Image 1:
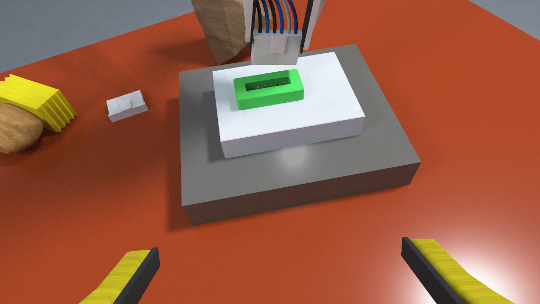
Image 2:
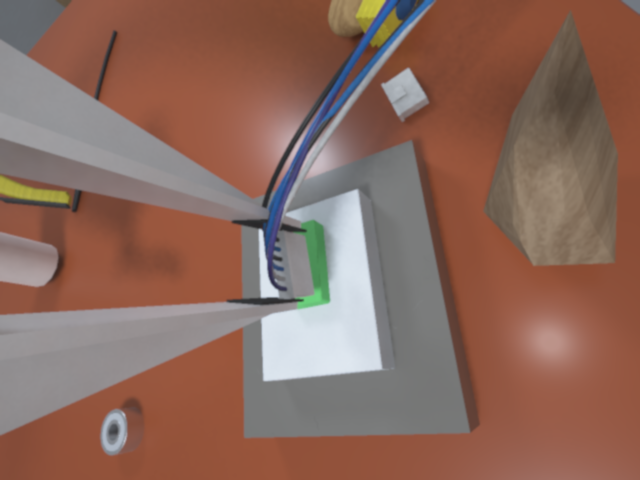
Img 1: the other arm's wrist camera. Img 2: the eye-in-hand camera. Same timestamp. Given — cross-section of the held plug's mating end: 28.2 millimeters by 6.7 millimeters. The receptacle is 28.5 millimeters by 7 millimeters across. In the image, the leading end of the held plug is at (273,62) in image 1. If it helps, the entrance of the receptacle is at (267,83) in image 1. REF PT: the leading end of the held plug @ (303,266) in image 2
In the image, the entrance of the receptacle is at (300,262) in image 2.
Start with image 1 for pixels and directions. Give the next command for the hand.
Tilt the held plug's tail end 10.2 deg left and 3.9 deg closer to the camera, pivoting on its leading end. Shift the held plug 5 mm left and 8 mm closer to the camera. Then push it straight in.

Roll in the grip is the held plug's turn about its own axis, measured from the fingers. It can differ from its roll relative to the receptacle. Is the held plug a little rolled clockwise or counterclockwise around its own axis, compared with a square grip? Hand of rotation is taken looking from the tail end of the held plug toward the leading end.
counterclockwise
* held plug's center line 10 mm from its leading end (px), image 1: (275,47)
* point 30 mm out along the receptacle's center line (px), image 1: (264,42)
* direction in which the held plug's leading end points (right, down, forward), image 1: [-0.12, 0.65, 0.75]
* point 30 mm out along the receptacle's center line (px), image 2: (262,247)
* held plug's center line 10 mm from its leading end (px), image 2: (293,265)
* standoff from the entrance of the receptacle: 10 mm
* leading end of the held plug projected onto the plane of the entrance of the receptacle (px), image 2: (314,270)
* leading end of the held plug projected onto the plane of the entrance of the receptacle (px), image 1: (274,74)

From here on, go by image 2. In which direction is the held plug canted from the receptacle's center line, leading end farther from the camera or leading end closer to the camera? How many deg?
7.6 deg farther
